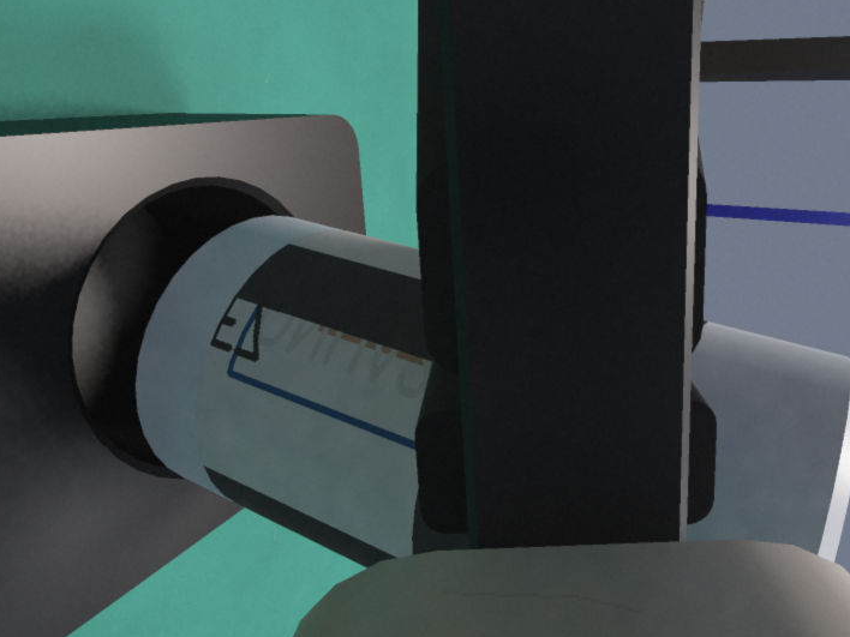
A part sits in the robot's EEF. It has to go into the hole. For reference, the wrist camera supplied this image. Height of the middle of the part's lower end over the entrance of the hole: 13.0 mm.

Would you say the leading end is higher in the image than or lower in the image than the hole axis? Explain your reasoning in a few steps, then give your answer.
Leading end at (256,348), hole at (222,329)
Gap along the axis ≈ 13.0 mm
Pushed straight in, it lands at (214,339)
Its miss has a component of 11.5 px down in the image
Scale that way ≈ 4.37 px/mm
Offset = 11.5 / 4.37 = 2.6 mm
Final answer: Lower
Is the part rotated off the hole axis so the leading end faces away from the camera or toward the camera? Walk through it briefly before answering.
Leading end at (256,348)
50 mm back along its center line: (450,418)
If it were straight, that would be at (453,390)
The difference has a component of 5.0 px away from the camera
At about 2.43 px/mm, that's 5.0 / 2.43 = 2.1 mm
Its back end leans asin(2.1 / 50) = 2° that way, so its leading end points toward the camera
Final answer: Toward
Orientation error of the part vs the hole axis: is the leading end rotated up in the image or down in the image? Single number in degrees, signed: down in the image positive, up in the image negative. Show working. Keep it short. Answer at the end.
Leading end at (256,348)
50 mm back along its center line: (450,418)
If it were straight, that would be at (453,390)
The difference has a component of 29.2 px down in the image
At about 5.31 px/mm, that's 29.2 / 5.31 = 5.5 mm
Its back end leans asin(5.5 / 50) = 6° that way, so its leading end points up in the image
Final answer: -6
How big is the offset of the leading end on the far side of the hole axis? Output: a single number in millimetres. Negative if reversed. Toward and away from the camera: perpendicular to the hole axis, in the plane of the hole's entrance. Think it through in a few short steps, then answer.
Leading end at (256,348), hole at (222,329)
Gap along the axis ≈ 13.0 mm
Pushed straight in, it lands at (214,339)
Its miss has a component of 5.7 px toward the camera
Scale that way ≈ 3.48 px/mm
Offset = 5.7 / 3.48 = 1.6 mm
Final answer: -1.6
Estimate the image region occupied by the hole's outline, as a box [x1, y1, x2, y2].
[80, 186, 318, 468]
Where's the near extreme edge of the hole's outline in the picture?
(85,300)
